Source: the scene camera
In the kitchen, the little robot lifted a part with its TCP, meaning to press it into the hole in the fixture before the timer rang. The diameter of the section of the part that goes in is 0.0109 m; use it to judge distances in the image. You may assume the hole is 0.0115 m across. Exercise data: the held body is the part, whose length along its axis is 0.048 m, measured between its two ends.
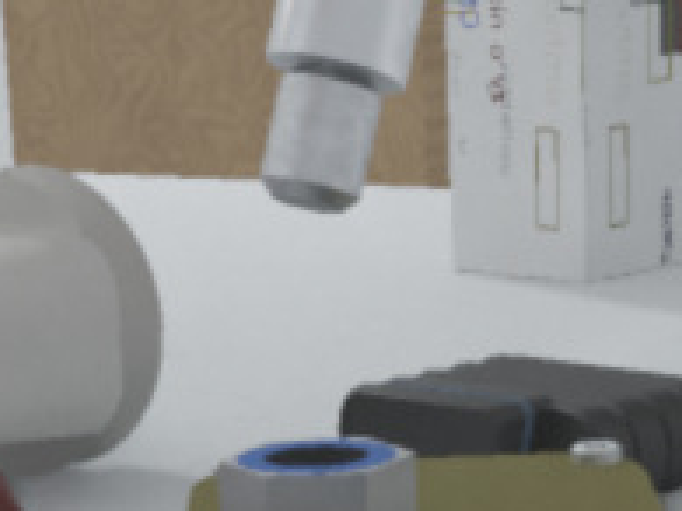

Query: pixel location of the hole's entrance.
(316, 456)
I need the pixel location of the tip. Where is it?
(306, 204)
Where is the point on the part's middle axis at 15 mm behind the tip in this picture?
(337, 63)
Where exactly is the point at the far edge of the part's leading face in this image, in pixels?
(304, 209)
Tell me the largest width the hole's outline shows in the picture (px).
106 px
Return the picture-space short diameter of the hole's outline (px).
22 px
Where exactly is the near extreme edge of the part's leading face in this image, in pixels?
(308, 199)
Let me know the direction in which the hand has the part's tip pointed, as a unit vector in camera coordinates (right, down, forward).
[-0.21, 0.97, 0.07]
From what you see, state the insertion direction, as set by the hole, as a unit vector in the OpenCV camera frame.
[0.04, 0.94, 0.33]
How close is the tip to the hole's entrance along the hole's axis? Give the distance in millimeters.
26.4 mm
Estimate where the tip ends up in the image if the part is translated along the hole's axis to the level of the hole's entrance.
(317, 452)
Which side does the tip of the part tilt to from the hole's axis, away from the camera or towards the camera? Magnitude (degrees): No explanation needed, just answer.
Towards, 15 deg
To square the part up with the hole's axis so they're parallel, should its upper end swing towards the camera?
Yes
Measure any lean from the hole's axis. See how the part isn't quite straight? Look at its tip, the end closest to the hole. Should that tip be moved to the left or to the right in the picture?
Right
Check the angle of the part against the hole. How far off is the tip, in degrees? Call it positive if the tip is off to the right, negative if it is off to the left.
-15°
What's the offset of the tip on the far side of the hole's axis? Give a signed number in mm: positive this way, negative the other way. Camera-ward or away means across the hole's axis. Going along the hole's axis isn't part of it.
2.4
